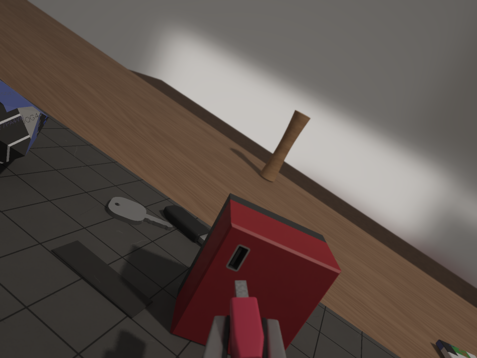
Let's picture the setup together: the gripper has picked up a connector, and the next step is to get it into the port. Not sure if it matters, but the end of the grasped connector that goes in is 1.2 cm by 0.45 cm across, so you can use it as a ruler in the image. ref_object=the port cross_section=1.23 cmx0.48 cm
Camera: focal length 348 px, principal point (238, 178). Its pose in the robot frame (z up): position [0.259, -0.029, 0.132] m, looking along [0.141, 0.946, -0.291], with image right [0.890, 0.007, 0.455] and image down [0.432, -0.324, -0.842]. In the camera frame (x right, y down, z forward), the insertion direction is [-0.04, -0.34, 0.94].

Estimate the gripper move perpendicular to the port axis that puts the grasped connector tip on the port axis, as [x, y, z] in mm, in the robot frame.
[0.5, 0.0, -0.6]
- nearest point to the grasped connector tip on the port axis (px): (240, 294)
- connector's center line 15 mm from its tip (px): (243, 320)

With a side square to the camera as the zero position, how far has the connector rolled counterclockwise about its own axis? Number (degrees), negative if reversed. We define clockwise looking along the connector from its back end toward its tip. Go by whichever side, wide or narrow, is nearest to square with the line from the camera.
-8

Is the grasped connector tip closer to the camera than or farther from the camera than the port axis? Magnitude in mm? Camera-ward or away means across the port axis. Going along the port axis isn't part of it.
0.7 mm closer

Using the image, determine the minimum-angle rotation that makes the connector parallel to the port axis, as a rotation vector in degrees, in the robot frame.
[0, 0, -3]
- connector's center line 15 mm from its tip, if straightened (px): (241, 320)
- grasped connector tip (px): (239, 292)

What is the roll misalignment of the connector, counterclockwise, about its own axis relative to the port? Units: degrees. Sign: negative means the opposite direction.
+25

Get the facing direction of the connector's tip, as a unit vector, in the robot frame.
[-0.10, 1.00, 0.00]
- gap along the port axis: 25.4 mm

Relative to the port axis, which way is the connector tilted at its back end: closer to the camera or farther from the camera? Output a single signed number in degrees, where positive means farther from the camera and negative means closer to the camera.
+1
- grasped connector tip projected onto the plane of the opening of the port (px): (237, 256)
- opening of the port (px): (238, 258)
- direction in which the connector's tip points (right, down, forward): [-0.08, -0.36, 0.93]
